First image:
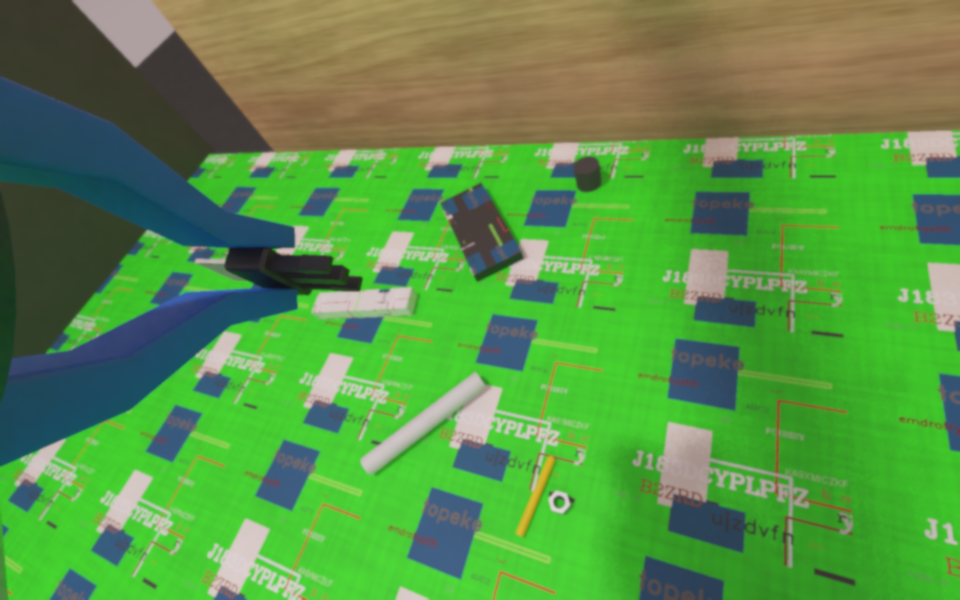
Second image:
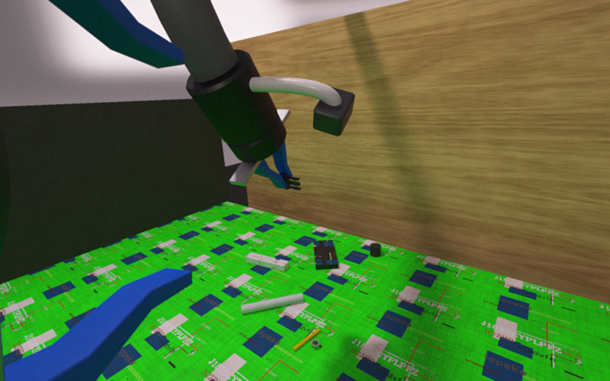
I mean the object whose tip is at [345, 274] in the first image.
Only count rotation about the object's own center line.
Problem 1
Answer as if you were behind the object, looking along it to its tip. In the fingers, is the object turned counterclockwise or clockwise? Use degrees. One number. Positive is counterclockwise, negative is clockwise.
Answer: 22
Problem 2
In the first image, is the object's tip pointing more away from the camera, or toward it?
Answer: toward
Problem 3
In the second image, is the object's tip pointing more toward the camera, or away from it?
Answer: toward
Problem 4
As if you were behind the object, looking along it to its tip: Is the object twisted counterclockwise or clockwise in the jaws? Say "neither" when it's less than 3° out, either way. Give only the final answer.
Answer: counterclockwise
